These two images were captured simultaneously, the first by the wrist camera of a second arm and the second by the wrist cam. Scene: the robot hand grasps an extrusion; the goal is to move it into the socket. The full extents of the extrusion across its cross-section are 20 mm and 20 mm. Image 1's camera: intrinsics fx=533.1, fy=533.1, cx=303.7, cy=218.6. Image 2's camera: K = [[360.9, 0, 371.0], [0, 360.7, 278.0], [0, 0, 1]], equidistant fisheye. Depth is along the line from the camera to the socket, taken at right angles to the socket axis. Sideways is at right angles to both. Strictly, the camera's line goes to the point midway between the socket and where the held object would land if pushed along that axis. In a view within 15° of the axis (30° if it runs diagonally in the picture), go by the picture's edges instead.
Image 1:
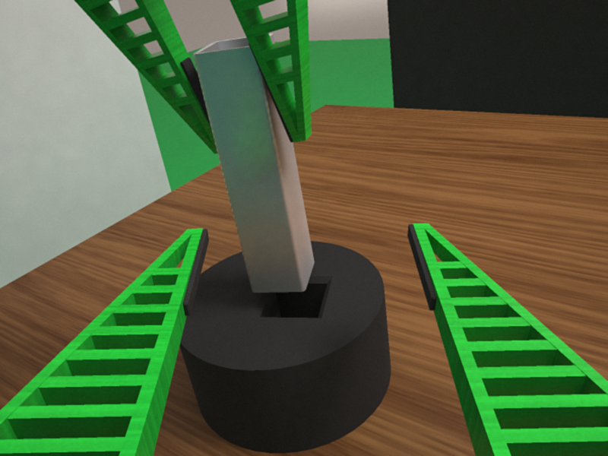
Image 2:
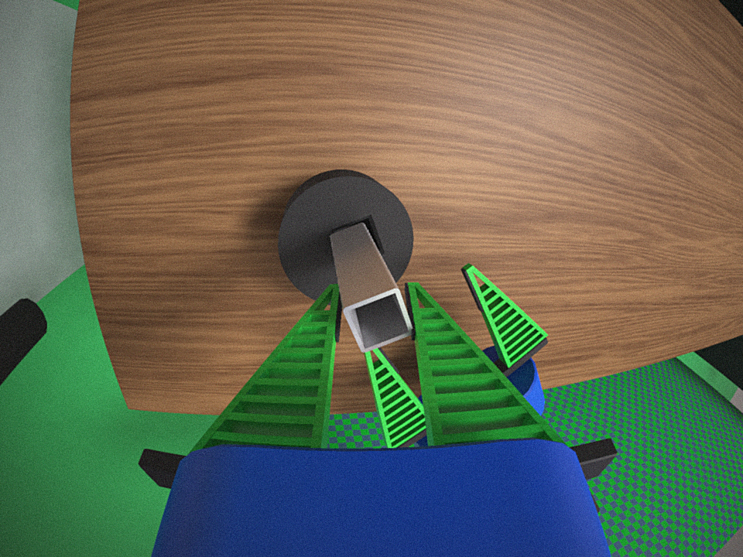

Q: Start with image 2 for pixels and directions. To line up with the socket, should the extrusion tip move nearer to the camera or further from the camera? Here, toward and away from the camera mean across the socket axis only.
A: Further

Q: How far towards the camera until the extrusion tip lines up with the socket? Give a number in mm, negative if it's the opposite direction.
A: -2.5

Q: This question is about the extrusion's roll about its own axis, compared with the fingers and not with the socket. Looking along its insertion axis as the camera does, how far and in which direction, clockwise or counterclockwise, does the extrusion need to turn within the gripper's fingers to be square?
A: It needs to turn 18° clockwise in the fingers.

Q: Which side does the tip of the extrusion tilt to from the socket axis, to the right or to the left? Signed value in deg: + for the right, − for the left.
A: 1

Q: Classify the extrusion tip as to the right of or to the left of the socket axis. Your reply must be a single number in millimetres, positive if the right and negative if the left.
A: -3.0

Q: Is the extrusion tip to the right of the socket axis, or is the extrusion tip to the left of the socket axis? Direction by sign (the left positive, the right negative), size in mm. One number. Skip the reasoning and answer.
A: 3.0

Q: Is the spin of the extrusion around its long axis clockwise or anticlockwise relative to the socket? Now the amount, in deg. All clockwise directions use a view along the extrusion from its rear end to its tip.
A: 0°

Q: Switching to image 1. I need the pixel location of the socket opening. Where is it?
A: [293, 295]

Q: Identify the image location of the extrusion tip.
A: [284, 276]

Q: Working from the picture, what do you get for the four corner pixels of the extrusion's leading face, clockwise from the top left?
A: [265, 262], [314, 260], [305, 291], [251, 292]

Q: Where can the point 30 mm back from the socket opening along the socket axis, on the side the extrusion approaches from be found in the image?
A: [280, 225]

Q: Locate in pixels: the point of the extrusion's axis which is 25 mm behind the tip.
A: [271, 216]

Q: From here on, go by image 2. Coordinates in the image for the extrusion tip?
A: [352, 244]

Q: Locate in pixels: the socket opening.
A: [357, 242]

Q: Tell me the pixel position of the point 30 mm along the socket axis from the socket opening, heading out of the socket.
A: [366, 260]

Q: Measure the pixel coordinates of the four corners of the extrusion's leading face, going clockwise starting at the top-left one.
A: [329, 235], [363, 221], [375, 253], [342, 266]

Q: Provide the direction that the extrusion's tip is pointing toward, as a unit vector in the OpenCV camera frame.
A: [-0.16, -0.40, 0.90]

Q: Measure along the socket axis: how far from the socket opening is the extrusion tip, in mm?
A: 7.2 mm

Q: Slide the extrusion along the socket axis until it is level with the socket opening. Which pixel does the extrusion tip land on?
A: [351, 240]

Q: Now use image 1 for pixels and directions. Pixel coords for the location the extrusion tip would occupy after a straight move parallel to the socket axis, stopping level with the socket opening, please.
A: [286, 291]

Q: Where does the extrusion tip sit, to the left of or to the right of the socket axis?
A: Left

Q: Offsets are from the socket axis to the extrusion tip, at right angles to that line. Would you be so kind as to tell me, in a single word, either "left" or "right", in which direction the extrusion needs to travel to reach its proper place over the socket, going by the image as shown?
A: right
